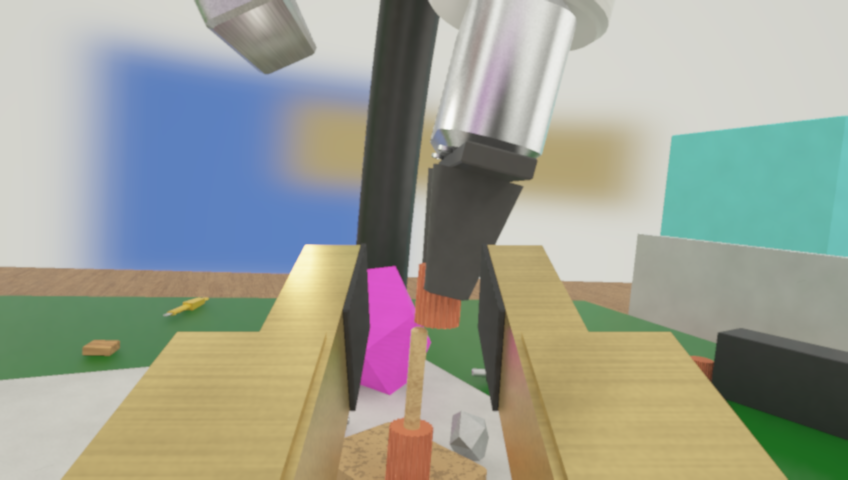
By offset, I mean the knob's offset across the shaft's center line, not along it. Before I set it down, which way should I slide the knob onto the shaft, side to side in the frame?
Left
